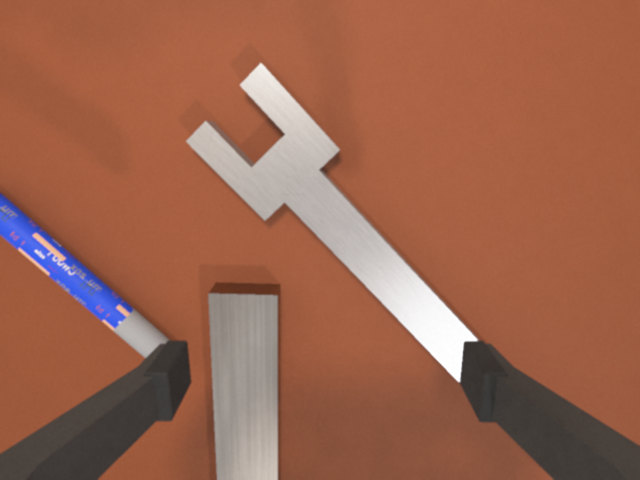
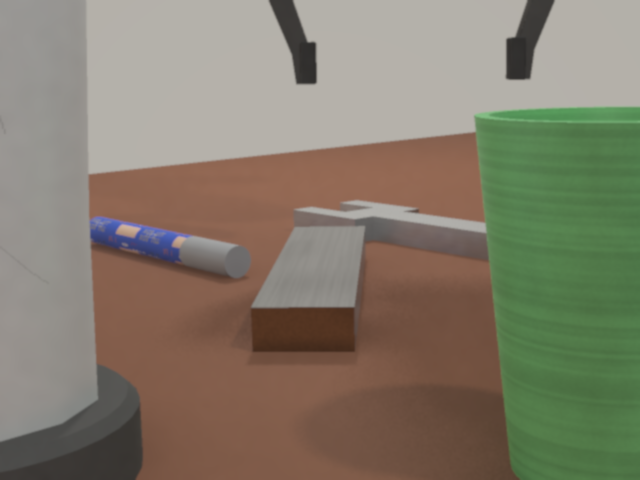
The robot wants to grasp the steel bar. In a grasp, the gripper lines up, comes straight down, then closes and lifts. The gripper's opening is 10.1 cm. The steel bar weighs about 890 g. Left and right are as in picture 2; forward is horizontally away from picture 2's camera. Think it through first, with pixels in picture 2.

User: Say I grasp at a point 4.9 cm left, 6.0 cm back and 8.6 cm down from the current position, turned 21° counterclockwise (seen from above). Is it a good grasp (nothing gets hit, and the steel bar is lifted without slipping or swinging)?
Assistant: Open fingertips: (222, 274) and (418, 256)
Their height above the table: 0.7 cm
Way in: clear.
The fingers overlap it by 1.0 cm from their tips.
Width at the pads: 4.7 cm
Once gripped, the pads press on it about 20° from head-on.
Weight: about 890 g
Center of mass: (319, 277), 3.2 cm horizontally from the middle of where it's gripped
That's more twist than the pads can resist.
Answer: No.
